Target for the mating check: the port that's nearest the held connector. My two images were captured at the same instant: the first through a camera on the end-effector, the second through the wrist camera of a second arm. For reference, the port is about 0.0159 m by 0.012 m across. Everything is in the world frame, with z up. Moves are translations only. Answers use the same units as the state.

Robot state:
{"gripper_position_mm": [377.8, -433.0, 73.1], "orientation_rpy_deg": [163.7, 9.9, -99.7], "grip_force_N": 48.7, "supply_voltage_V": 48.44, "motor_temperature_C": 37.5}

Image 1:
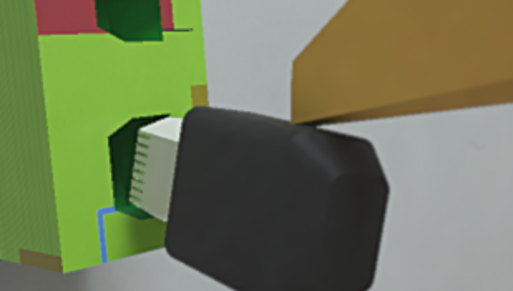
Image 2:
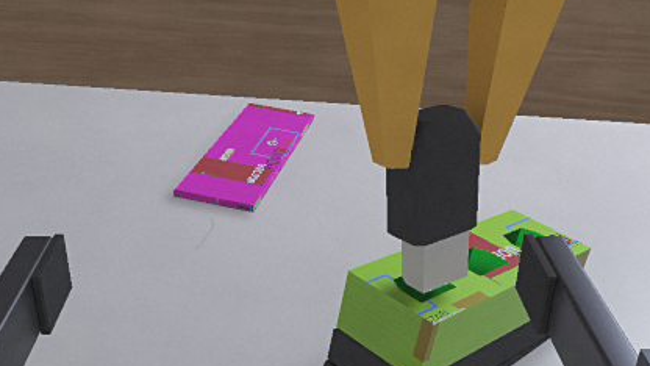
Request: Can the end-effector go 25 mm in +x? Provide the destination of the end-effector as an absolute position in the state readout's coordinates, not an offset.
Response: [402.8, -433.0, 73.1]
